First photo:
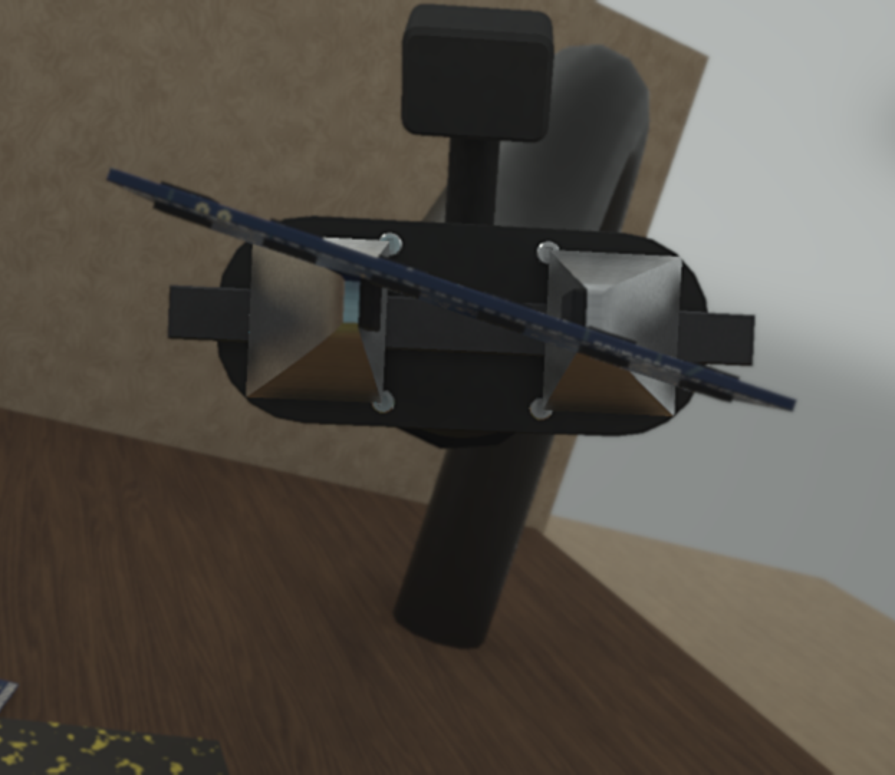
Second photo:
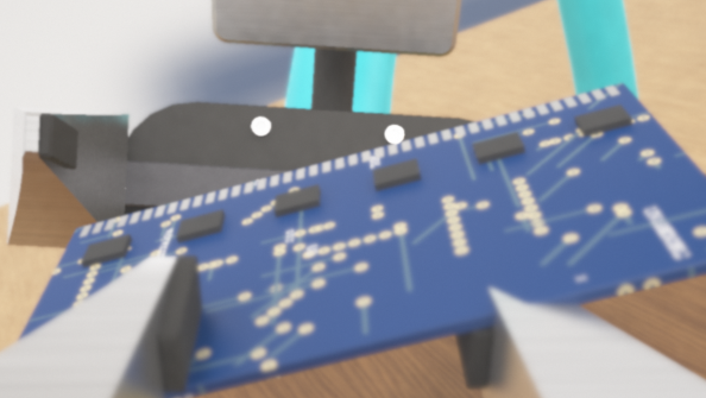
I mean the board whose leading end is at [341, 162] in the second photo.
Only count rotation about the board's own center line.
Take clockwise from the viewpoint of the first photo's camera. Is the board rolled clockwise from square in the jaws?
yes
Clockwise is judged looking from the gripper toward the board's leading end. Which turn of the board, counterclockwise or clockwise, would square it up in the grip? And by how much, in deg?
16° clockwise
